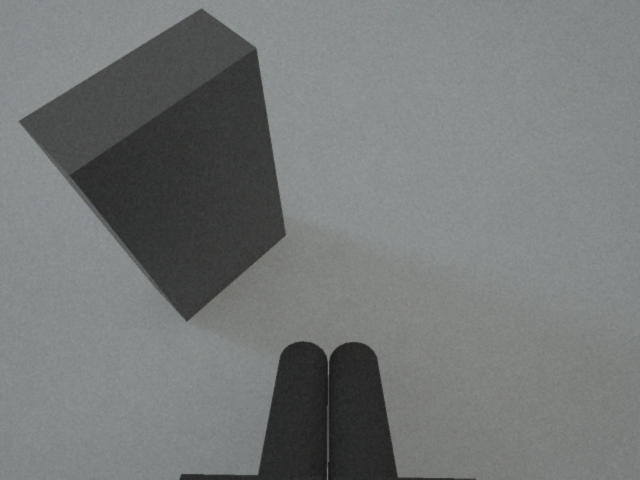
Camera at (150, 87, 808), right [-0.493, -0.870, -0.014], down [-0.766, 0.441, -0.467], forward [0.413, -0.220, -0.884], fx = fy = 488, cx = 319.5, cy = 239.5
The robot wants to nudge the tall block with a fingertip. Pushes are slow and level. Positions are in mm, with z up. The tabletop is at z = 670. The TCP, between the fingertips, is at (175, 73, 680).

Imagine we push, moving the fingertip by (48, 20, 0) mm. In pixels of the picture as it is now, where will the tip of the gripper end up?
(186, 264)

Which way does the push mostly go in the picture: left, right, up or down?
left

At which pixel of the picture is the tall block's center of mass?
(192, 195)

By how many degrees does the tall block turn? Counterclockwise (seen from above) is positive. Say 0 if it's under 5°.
-44

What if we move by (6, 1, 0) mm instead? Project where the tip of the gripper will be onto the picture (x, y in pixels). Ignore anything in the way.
(313, 356)
